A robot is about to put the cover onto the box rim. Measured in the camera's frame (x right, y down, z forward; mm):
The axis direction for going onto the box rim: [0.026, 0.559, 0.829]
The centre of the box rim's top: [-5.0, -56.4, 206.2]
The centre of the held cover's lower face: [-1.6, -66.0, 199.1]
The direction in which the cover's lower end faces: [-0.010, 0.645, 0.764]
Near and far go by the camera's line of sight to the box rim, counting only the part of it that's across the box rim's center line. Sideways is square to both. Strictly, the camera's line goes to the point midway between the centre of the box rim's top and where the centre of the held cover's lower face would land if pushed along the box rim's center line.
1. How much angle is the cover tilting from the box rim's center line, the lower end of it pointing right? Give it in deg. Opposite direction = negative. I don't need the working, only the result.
-2
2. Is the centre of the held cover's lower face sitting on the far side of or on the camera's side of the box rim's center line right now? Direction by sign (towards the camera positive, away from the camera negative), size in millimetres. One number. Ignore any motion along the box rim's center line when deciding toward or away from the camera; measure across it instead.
-4
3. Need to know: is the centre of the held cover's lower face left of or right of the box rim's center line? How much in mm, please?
4 mm right
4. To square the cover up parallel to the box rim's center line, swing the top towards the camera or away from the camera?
Towards
